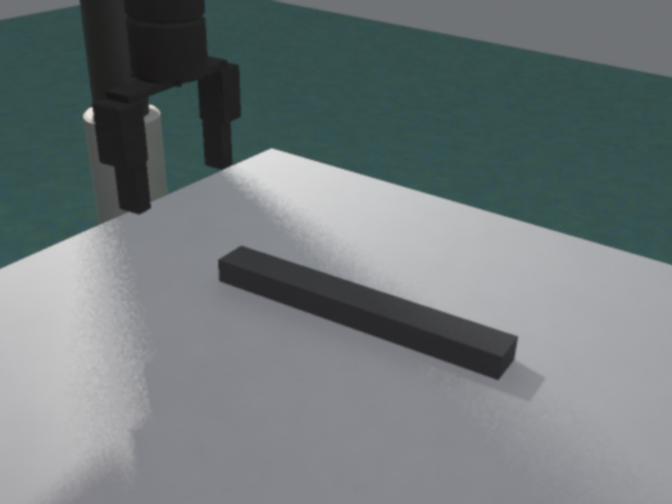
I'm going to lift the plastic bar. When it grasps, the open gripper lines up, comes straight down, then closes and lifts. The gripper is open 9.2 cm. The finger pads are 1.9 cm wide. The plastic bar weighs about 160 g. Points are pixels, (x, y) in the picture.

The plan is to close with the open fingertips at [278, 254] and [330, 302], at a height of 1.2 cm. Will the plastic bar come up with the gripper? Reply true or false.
false
